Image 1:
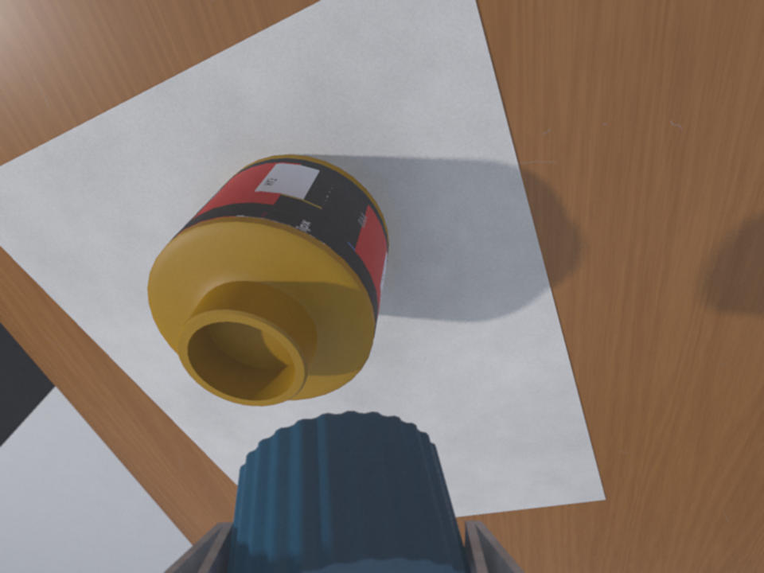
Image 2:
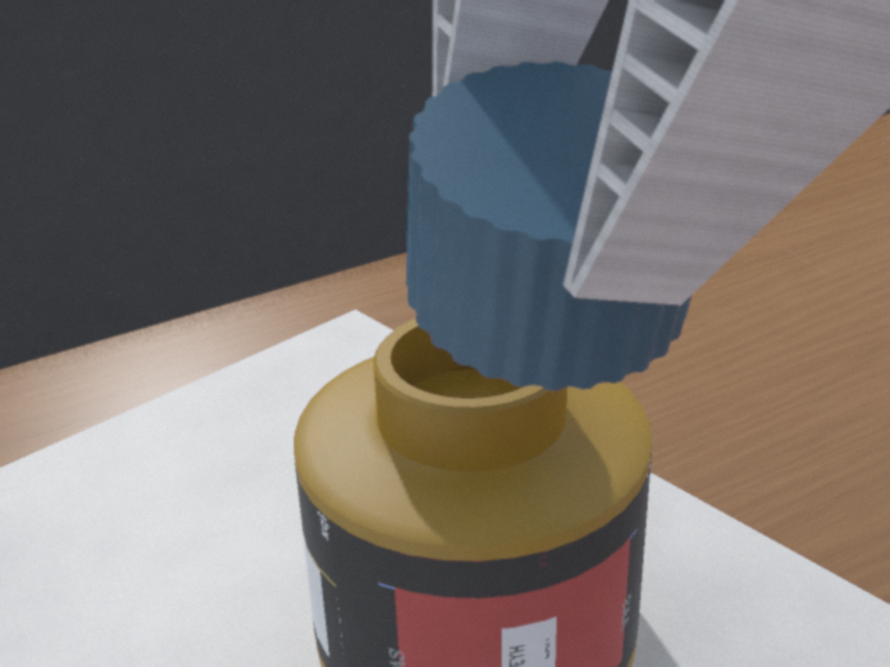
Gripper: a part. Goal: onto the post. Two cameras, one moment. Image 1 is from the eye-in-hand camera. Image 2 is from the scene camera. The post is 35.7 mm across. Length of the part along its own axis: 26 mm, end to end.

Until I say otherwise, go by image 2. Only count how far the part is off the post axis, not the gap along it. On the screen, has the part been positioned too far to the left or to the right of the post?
It has been positioned too far to the right.

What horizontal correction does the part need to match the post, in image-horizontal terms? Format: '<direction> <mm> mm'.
left 12.4 mm

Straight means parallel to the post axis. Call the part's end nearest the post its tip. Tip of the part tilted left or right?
Left

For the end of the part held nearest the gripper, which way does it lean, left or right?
right

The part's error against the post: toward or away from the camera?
Toward

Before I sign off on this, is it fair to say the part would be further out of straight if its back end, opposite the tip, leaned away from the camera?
No
